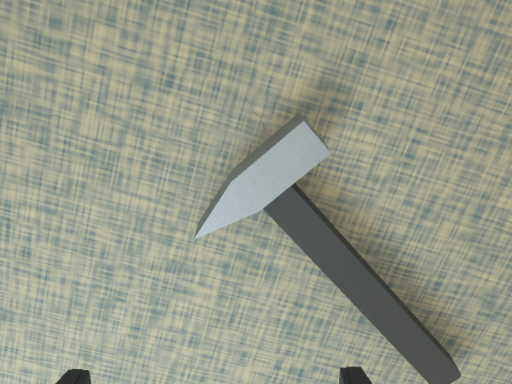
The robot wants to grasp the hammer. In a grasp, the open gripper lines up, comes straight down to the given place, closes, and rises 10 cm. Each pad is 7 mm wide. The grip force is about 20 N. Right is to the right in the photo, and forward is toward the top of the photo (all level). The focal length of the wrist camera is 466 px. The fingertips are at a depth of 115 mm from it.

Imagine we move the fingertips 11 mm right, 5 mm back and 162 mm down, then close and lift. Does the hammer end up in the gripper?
Yes.

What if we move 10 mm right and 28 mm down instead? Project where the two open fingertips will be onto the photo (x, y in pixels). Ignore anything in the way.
[152, 314] and [354, 312]
